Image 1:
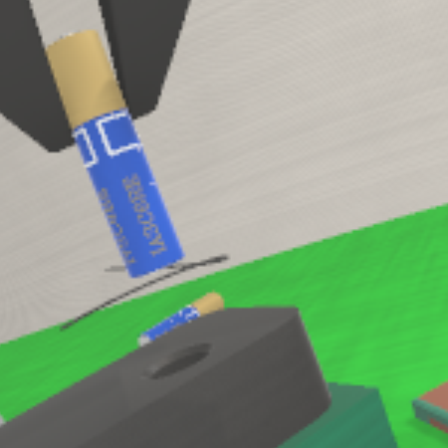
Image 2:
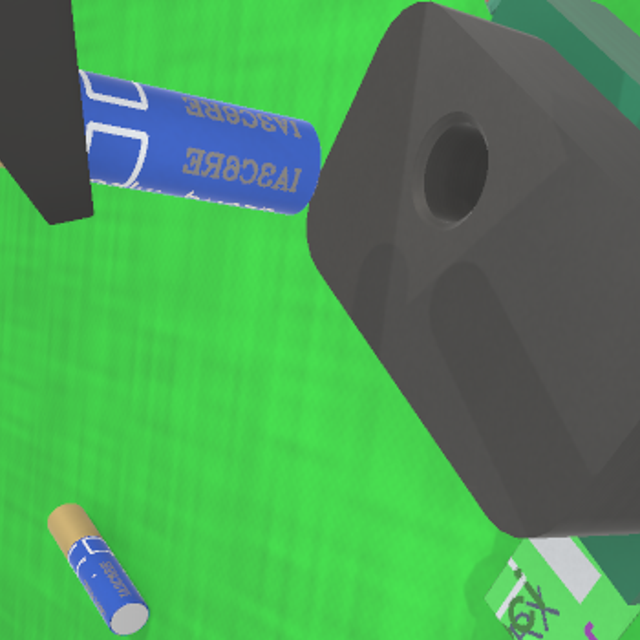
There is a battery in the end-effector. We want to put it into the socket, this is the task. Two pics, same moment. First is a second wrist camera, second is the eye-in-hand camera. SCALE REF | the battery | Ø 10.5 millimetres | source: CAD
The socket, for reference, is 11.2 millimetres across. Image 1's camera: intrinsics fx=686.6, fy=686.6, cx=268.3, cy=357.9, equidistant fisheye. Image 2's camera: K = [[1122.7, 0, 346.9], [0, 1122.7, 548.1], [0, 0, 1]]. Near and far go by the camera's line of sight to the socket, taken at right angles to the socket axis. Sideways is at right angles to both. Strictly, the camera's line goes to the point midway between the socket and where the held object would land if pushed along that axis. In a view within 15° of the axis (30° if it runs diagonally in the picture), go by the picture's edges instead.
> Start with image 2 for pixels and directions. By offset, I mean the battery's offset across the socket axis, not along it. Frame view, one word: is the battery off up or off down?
down

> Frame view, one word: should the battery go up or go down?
up

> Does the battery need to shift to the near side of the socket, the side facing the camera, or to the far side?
near

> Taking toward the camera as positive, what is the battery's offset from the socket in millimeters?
-8.7 mm

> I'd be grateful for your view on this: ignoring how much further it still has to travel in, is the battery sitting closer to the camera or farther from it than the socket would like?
farther
